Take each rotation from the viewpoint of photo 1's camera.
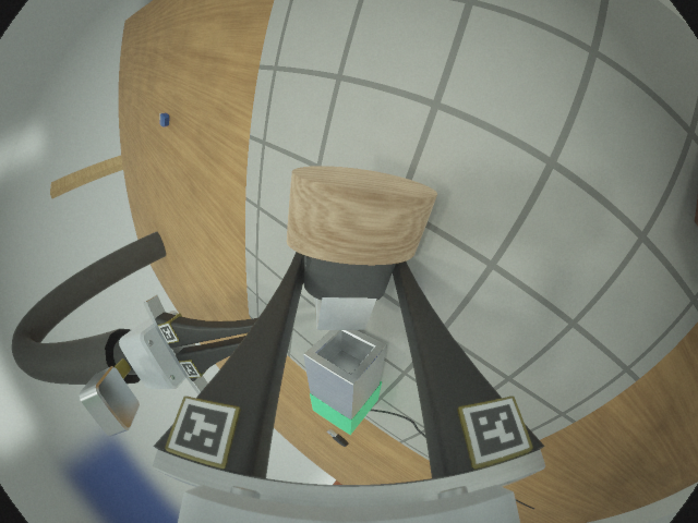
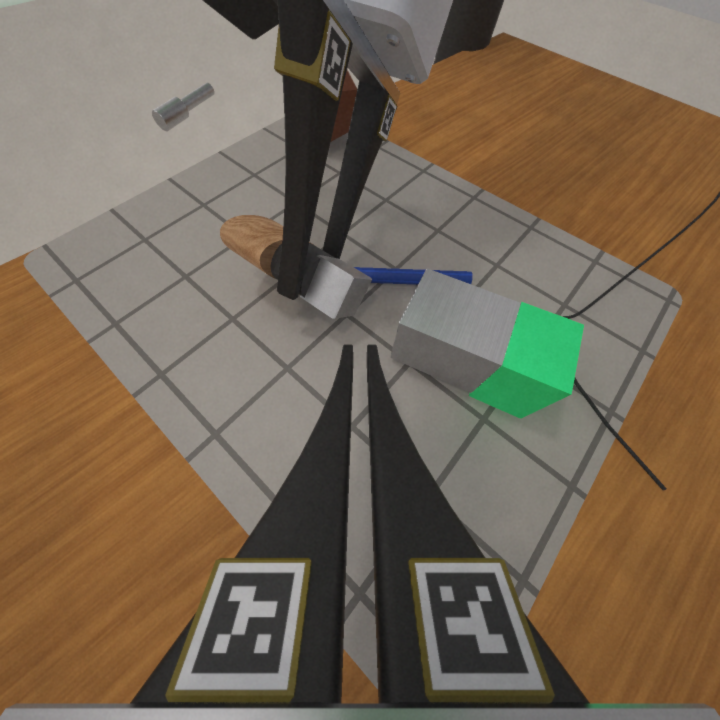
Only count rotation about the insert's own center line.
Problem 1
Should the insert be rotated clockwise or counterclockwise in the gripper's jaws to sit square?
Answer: Clockwise

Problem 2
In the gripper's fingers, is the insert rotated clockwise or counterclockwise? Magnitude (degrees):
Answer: Counterclockwise, 9°
